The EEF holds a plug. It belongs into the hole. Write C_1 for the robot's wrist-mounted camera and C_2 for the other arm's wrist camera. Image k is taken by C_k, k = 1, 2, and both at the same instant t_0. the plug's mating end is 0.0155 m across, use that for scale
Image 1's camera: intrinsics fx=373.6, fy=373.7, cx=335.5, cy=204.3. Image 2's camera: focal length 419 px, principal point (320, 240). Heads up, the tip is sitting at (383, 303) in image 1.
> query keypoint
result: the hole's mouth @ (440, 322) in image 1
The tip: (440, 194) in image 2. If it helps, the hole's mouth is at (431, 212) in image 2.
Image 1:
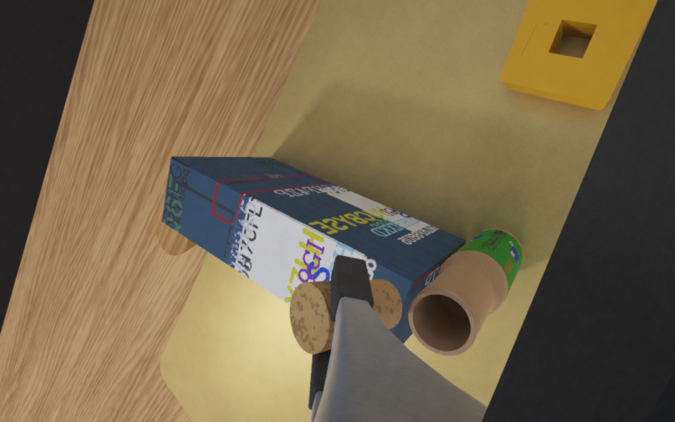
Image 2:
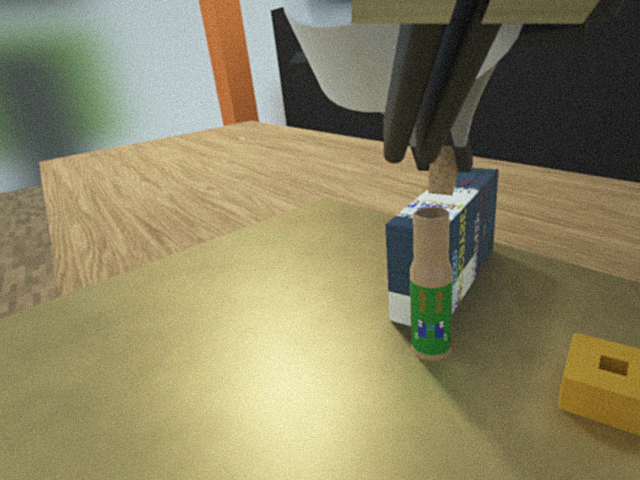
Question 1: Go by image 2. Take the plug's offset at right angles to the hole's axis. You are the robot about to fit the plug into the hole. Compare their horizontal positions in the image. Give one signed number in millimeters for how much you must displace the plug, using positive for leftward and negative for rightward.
+4.6 mm
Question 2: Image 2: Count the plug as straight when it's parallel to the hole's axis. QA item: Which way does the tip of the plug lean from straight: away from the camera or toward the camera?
The tip leans 19.6° toward the camera.
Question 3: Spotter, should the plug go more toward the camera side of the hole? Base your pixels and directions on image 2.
Yes
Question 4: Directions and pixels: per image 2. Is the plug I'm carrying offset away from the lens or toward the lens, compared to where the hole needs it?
It's offset away from the lens.
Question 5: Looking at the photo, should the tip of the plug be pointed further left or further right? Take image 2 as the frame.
It should be pointed further right.
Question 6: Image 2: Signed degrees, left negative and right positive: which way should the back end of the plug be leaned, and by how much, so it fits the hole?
-7.4°
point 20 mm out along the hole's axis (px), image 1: (414, 355)
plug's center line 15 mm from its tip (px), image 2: (443, 167)
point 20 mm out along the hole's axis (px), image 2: (431, 176)
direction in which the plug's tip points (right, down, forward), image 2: [-0.11, 0.99, 0.13]
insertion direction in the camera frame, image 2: [0.11, 0.91, 0.41]
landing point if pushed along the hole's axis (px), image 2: (439, 203)
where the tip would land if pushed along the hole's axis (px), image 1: (391, 298)
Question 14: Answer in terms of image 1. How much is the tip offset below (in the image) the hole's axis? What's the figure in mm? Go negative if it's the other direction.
-4.1
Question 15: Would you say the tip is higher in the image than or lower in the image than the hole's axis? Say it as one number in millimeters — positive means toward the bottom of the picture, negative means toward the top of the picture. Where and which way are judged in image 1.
-4.1
